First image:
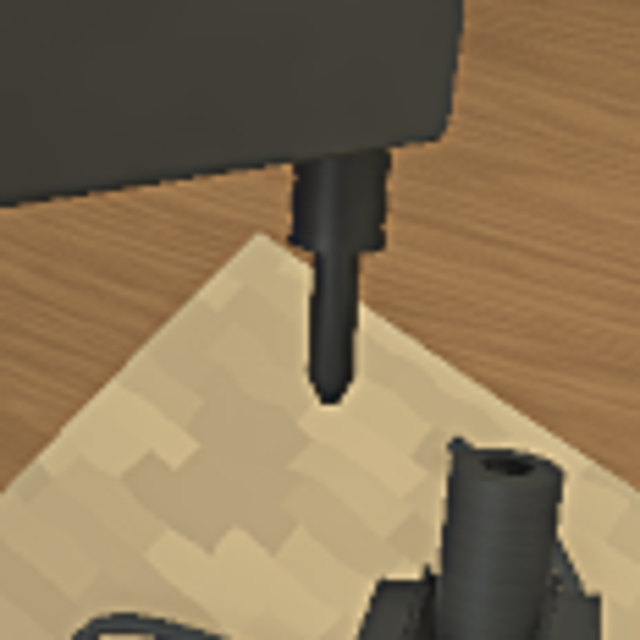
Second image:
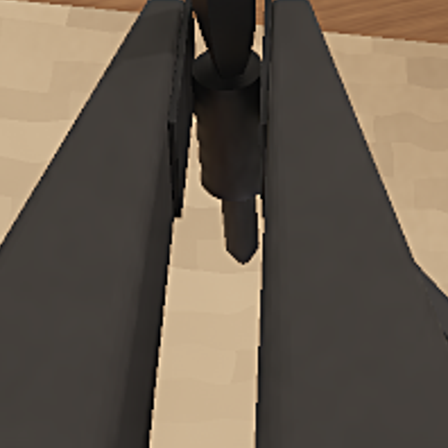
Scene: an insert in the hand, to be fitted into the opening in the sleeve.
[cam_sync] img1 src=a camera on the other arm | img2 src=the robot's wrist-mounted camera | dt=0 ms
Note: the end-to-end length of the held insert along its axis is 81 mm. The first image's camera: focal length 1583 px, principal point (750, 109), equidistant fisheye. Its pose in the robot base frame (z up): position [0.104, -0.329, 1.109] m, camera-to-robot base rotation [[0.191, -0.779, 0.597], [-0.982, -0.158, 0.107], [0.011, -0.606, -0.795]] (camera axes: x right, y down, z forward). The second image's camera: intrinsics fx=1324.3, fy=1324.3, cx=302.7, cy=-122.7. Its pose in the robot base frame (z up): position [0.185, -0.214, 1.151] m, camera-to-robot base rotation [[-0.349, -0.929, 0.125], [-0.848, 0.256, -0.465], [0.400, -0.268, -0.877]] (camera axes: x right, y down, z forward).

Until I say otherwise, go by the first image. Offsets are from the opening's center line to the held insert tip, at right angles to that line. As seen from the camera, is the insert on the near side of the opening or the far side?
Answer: far
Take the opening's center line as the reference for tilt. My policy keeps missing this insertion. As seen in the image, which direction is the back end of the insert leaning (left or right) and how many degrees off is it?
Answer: Left, 3.6 degrees
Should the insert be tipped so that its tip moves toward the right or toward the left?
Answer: Its tip should move toward the left.
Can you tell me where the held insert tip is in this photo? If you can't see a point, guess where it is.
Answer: (330, 403)
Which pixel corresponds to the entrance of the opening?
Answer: (507, 466)
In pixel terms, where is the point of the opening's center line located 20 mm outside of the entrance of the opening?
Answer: (533, 263)
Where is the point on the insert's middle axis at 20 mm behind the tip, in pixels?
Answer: (339, 201)
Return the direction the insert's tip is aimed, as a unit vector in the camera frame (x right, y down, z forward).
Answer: [-0.09, 0.99, 0.09]
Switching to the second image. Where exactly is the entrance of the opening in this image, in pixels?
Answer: (352, 221)
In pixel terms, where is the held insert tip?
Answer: (243, 258)
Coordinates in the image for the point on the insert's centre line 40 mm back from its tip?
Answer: (224, 29)
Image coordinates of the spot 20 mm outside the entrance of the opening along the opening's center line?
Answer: (354, 112)
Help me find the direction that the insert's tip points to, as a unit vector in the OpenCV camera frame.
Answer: [0.04, 0.85, 0.53]
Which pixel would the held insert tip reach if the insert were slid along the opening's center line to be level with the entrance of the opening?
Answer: (244, 272)
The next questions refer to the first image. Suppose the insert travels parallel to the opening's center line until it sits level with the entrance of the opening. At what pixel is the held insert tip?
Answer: (327, 428)
